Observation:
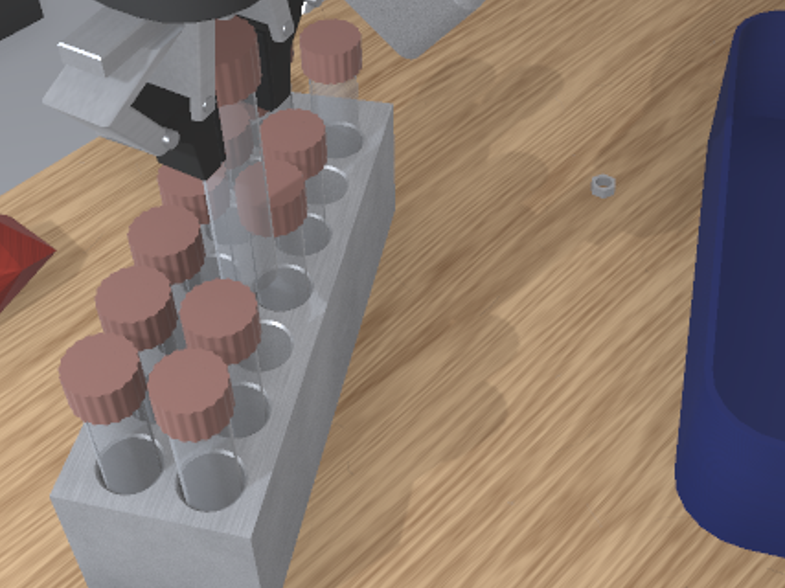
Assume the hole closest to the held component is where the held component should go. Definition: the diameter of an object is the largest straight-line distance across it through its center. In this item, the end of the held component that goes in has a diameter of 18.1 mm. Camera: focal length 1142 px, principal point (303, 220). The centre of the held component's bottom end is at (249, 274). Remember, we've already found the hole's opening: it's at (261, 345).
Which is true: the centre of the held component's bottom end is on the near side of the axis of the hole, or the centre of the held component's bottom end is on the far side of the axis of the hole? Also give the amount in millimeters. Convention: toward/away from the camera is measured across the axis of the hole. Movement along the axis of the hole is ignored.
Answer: far side, 0.2 mm
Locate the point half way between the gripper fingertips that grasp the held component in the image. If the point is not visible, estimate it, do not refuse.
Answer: (225, 127)
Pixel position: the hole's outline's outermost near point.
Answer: (264, 369)
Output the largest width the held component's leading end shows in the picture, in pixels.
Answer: 52 px
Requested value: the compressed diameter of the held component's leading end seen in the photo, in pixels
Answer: 38 px
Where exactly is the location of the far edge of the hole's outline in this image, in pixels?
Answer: (257, 322)
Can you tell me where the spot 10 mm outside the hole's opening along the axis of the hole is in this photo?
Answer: (258, 326)
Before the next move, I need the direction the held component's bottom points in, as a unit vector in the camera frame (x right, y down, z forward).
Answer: [0.07, 0.70, 0.71]
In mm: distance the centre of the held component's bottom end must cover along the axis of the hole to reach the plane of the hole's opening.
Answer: 35.3 mm
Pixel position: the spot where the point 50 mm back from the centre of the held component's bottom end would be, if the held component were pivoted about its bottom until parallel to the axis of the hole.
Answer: (231, 154)
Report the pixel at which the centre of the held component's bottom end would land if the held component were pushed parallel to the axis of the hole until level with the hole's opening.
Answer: (260, 345)
